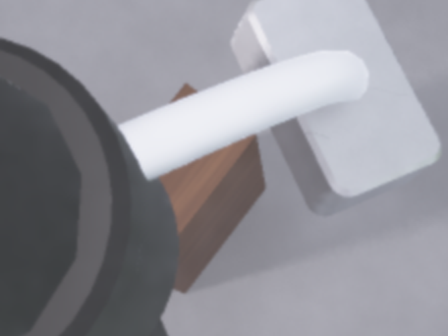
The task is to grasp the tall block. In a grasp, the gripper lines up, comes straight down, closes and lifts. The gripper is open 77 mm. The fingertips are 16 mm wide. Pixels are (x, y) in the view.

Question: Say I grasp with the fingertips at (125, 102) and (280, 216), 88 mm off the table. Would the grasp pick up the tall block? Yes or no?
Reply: Yes
